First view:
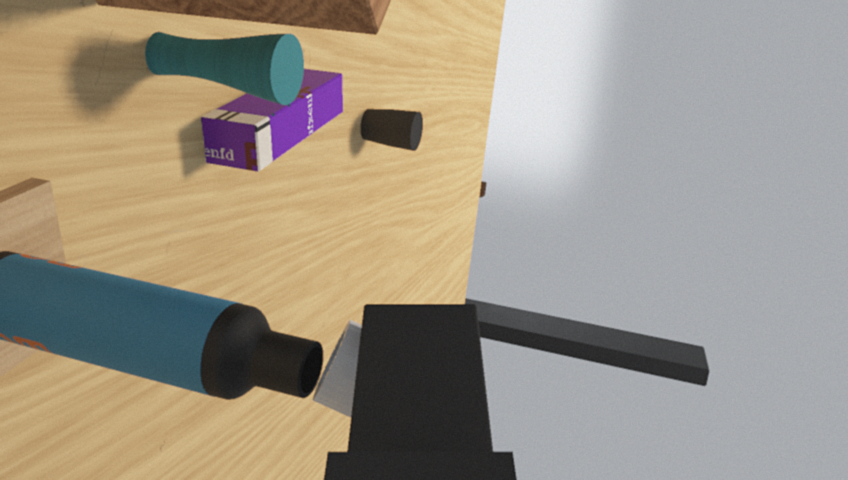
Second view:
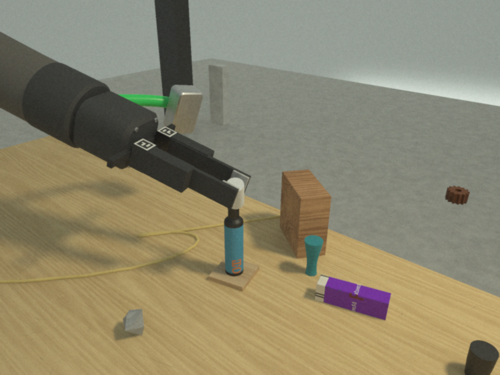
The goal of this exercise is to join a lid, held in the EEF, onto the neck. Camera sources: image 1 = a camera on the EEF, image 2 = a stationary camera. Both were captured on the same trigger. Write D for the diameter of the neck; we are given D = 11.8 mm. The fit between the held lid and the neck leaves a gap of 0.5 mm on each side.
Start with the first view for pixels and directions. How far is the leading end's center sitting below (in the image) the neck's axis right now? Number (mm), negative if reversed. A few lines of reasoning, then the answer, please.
Leading end at (331, 359), neck at (311, 369)
Gap along the axis ≈ 4.0 mm
Pushed straight on, it lands at (313, 355)
Its miss has a component of 14.7 px toward the top of the picture
Scale that way ≈ 5.04 px/mm
Offset = 14.7 / 5.04 = 2.9 mm
So: -2.9
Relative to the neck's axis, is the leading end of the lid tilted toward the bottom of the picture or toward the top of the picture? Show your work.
Leading end at (331, 359)
10 mm back along its center line: (376, 380)
If it were straight, that would be at (377, 370)
The difference has a component of 9.5 px toward the bottom of the picture
At about 5.11 px/mm, that's 9.5 / 5.11 = 1.9 mm
Its rear end leans asin(1.9 / 10) = 11° that way, so its leading end points toward the top of the picture
So: Up
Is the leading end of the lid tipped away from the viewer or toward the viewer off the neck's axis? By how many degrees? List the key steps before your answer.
If it were straight, the lid would be seen about 70° from end-on
It's seen about 93° from end-on
Its rear end leans 93 - 70 = 23° away from the viewer, so its leading end points toward the viewer
So: Toward, 23°
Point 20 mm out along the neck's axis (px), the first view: (404, 392)
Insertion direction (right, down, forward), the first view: [-0.95, -0.17, 0.27]
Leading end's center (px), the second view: (235, 202)
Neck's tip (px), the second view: (233, 206)
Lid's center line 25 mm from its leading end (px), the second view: (235, 187)
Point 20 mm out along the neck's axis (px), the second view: (233, 189)
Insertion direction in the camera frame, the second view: [0.00, 0.89, 0.46]
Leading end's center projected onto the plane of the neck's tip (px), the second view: (235, 205)
